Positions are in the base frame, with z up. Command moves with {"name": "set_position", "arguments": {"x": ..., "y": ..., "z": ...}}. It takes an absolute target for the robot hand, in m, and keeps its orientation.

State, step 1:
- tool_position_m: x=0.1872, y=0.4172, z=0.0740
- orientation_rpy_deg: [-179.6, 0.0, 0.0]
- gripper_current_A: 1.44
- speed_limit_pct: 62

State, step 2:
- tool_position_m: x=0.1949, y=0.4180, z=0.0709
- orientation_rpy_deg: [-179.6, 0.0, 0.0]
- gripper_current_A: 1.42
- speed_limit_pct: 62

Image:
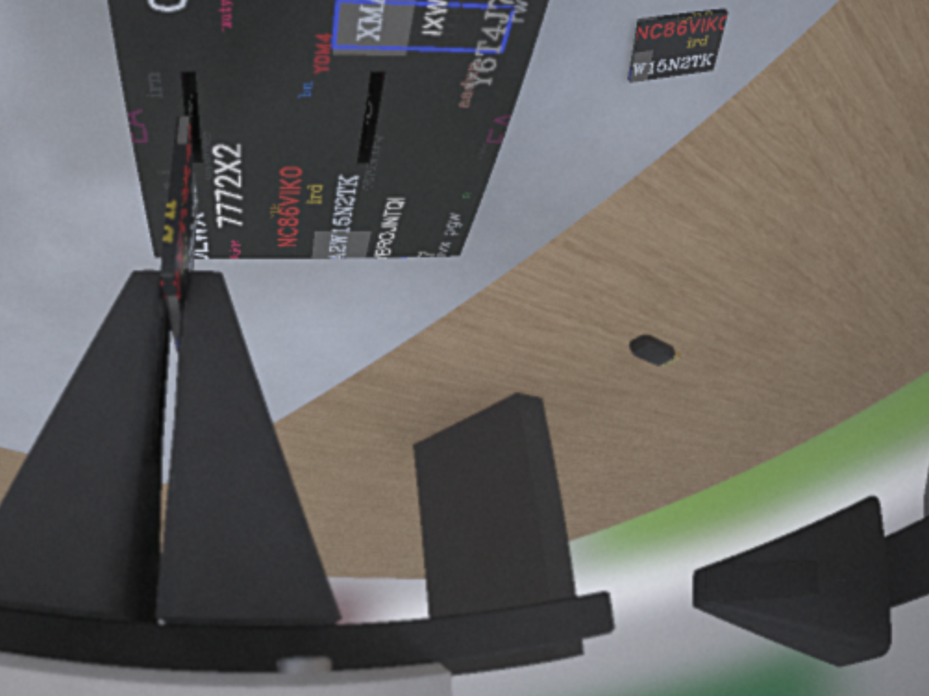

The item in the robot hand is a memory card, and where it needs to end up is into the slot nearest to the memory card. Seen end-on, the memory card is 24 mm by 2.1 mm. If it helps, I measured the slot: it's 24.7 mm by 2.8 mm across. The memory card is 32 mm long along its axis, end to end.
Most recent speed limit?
62%
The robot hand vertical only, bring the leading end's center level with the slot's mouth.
{"name": "set_position", "arguments": {"x": 0.1949, "y": 0.4180, "z": 0.0594}}
